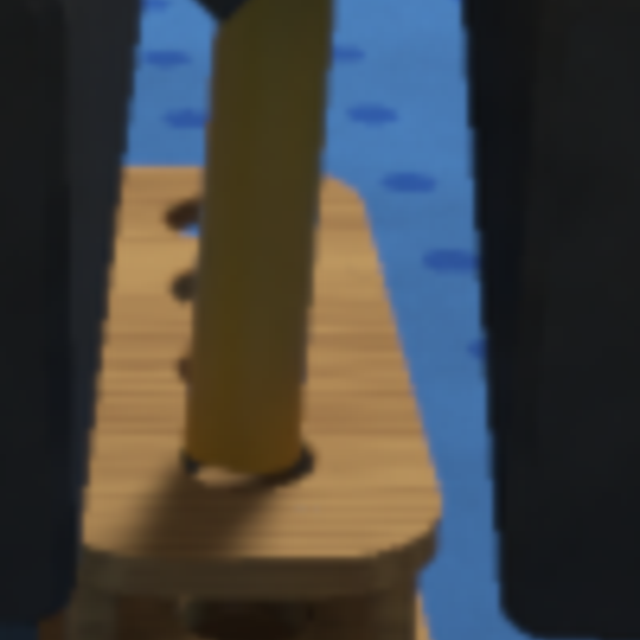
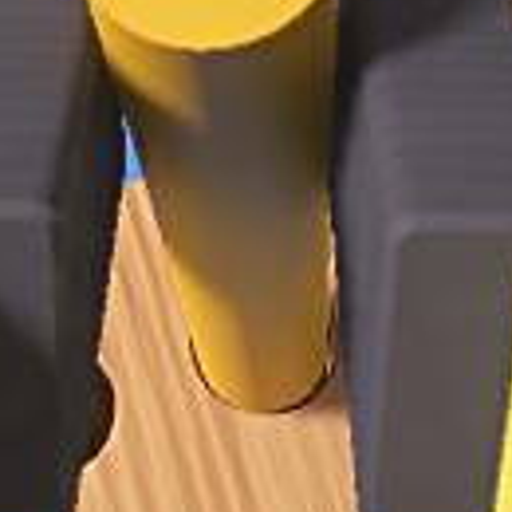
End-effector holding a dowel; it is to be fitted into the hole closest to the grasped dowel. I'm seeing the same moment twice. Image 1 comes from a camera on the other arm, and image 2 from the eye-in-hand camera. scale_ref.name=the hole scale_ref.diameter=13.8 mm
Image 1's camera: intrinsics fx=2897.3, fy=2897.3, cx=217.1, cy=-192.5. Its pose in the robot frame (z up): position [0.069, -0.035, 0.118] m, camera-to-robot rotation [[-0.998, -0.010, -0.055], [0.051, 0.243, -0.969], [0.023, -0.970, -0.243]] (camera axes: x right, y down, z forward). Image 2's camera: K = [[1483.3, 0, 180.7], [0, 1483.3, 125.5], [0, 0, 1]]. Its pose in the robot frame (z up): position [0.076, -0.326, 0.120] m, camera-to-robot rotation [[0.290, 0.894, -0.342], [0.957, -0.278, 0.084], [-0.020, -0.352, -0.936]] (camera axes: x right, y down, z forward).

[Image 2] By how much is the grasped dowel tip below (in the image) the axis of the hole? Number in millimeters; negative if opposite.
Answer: +1.0
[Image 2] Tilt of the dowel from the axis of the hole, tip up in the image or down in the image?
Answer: down
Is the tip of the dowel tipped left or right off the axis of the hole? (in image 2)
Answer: right
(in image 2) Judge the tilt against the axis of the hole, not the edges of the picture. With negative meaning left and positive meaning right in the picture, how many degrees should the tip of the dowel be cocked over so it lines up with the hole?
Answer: -4°
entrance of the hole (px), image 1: [249, 456]
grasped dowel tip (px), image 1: [241, 449]
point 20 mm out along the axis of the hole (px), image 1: [254, 278]
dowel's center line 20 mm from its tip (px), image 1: [255, 267]
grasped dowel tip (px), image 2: [262, 348]
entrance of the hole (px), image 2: [264, 339]
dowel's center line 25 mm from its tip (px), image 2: [252, 271]
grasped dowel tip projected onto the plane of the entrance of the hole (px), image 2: [262, 349]
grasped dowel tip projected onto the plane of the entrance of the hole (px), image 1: [241, 454]
